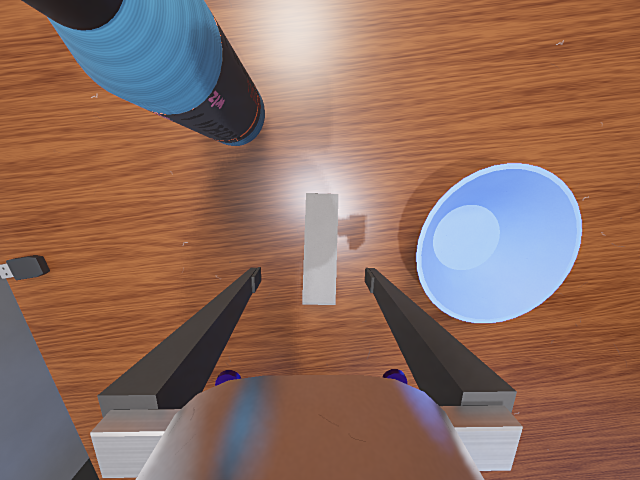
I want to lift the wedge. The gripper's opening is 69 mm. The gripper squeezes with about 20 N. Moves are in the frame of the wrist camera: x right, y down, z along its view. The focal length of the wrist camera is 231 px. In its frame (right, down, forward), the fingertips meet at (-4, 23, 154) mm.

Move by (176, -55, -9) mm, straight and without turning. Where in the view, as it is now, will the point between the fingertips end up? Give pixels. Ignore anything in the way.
(592, 188)

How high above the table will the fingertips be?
55 mm

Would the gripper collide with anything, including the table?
No.
